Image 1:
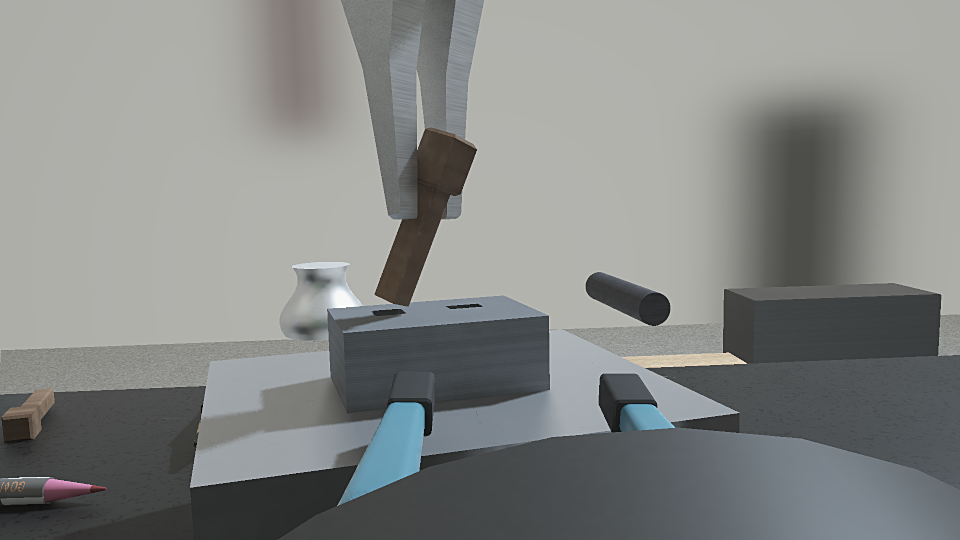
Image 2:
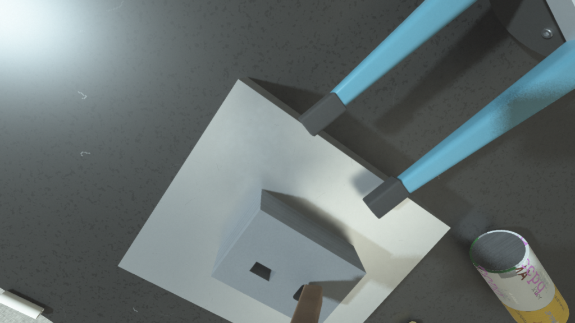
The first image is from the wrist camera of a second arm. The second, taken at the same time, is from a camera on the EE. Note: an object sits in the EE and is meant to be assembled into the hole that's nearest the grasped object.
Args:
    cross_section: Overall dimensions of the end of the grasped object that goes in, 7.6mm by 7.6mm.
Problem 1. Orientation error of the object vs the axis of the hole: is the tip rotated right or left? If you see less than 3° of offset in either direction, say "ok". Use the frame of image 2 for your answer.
Right
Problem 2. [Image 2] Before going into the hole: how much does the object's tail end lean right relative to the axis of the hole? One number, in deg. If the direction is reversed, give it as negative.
-14
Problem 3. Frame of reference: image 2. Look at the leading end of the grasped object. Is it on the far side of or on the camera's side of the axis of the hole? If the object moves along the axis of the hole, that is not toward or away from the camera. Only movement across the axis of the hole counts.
Camera's side
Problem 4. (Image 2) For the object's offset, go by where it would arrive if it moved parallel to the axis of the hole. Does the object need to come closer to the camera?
No.
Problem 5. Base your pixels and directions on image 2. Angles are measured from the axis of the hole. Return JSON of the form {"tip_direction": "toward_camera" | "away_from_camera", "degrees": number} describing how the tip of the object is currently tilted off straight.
{"tip_direction": "away_from_camera", "degrees": 18}
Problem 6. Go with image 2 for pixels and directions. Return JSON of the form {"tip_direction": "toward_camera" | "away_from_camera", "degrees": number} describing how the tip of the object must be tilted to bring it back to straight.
{"tip_direction": "toward_camera", "degrees": 18}
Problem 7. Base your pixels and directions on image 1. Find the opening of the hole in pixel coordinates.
(388, 312)
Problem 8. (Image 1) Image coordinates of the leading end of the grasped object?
(391, 300)
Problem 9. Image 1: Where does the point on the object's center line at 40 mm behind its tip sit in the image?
(443, 161)
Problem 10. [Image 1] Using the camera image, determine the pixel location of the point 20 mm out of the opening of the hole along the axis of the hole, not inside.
(385, 240)
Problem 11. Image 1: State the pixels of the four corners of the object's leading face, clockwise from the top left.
(372, 294), (390, 297), (410, 307), (392, 303)
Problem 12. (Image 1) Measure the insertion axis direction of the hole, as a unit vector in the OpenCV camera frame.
[0.02, 0.99, 0.13]
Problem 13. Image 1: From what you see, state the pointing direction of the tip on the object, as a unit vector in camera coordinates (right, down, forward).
[-0.35, 0.93, 0.05]
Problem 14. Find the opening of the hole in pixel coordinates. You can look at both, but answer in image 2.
(305, 295)
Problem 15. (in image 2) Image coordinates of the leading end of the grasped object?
(313, 294)
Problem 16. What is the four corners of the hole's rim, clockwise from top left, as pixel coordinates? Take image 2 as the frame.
(303, 283), (319, 292), (307, 306), (291, 297)
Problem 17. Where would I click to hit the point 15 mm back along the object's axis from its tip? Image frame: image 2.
(307, 314)
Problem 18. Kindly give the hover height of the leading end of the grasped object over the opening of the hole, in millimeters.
4.0 mm
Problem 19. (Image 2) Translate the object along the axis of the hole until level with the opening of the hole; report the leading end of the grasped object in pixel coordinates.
(311, 287)
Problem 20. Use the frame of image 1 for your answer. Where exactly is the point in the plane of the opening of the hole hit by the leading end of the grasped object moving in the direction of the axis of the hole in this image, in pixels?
(392, 315)
